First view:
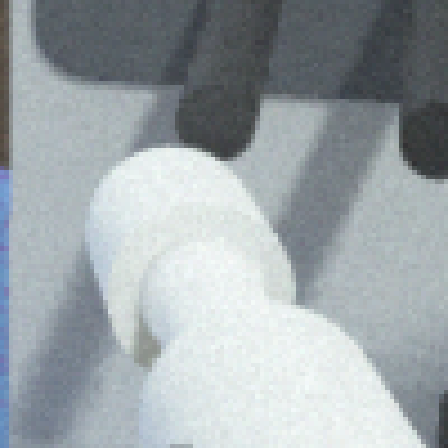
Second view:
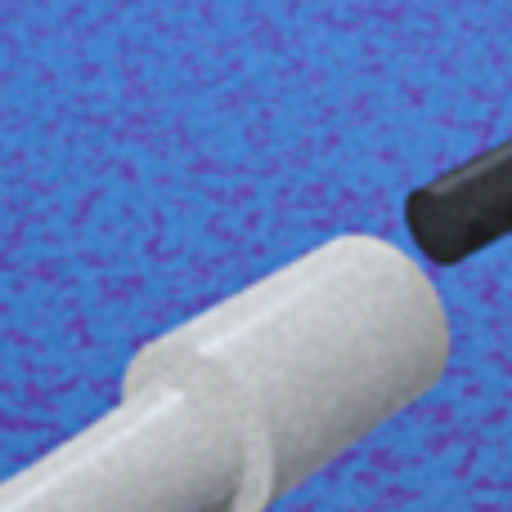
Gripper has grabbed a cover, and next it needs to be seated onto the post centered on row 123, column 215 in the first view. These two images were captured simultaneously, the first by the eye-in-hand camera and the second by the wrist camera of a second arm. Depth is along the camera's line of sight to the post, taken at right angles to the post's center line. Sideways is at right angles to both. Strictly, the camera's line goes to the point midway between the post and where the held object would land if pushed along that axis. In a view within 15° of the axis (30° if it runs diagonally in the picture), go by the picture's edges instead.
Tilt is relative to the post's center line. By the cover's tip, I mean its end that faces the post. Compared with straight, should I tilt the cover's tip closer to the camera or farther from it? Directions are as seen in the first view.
Closer to the camera.

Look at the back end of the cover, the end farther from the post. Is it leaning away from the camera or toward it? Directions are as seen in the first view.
Toward it

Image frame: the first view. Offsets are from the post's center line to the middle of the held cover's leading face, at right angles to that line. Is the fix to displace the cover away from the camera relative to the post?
No

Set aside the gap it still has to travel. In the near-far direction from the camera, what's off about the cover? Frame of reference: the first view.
It's too far from the camera.

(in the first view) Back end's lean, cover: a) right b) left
a
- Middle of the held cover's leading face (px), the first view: (170, 230)
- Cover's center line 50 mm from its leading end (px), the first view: (243, 382)
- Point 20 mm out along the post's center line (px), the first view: (196, 199)
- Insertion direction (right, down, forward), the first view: [0.02, -0.47, 0.88]
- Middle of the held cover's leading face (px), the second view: (377, 316)
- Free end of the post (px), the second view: (433, 227)
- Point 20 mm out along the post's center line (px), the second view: (251, 328)
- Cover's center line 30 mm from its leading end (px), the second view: (141, 468)
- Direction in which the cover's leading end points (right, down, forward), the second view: [0.60, -0.28, 0.75]
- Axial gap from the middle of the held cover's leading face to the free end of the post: 4.0 mm
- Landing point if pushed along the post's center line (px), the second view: (410, 297)
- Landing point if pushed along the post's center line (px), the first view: (175, 215)

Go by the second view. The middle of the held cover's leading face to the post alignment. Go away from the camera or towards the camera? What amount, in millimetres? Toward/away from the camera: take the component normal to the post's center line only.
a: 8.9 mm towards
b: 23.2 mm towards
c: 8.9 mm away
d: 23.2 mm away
a

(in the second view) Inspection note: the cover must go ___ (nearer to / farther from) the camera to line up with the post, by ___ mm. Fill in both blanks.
Nearer to, 8.9 mm
